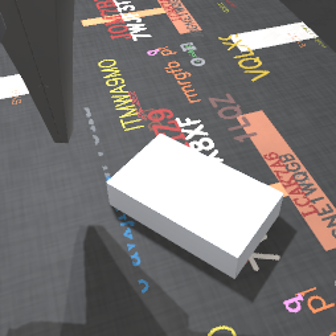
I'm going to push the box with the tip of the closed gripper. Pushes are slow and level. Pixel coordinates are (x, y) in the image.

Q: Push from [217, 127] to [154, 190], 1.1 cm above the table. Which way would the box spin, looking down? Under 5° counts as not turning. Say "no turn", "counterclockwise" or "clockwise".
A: counterclockwise
